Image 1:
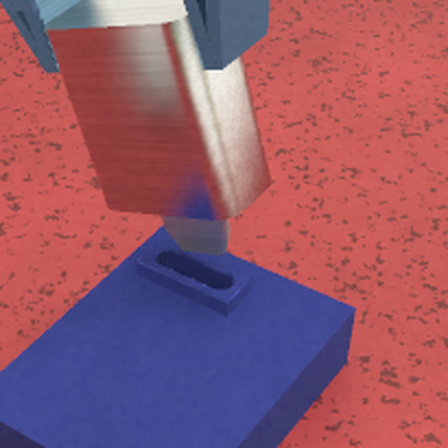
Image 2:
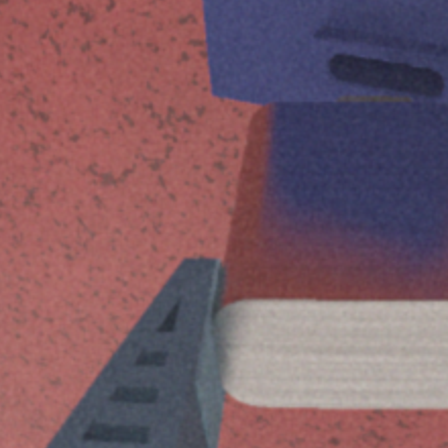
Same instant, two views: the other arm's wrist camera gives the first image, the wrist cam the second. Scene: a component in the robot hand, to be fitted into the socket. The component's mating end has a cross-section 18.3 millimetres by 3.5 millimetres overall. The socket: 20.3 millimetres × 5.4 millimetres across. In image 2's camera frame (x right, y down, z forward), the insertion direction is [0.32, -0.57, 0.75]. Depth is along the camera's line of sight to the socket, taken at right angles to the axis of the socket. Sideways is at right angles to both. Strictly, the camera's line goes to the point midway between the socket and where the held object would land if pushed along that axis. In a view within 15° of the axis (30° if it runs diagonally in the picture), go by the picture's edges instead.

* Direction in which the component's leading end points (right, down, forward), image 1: [0.28, 0.75, 0.59]
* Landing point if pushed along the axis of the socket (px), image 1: (203,262)
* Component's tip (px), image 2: (374,102)
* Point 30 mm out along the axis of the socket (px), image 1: (194,158)
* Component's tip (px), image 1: (203,250)
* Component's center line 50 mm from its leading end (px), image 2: (373,321)
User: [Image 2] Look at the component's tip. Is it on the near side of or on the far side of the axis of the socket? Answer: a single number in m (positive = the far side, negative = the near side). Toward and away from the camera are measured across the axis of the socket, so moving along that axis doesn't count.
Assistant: 0.0030
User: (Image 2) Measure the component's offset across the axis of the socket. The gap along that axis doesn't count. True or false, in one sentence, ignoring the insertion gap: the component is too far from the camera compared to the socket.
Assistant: True, it is too far from the camera.
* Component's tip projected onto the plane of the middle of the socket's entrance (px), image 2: (381,91)
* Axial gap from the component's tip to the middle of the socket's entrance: 0.0036 m
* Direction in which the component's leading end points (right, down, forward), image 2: [0.01, -0.61, 0.79]
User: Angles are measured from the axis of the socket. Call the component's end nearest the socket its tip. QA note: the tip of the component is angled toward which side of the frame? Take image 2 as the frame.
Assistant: Left
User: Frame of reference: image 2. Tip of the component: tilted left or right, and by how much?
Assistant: Left by 16°
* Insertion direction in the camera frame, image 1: [0.03, 0.65, 0.76]
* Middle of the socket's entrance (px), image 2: (384,76)
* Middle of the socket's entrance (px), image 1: (193,268)
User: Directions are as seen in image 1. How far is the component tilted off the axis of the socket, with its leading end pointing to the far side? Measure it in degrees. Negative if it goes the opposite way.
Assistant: -11
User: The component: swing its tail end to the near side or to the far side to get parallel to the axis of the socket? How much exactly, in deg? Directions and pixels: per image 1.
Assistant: Near side, 11 degrees
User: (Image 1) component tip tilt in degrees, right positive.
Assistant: 15
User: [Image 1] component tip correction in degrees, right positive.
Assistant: -15
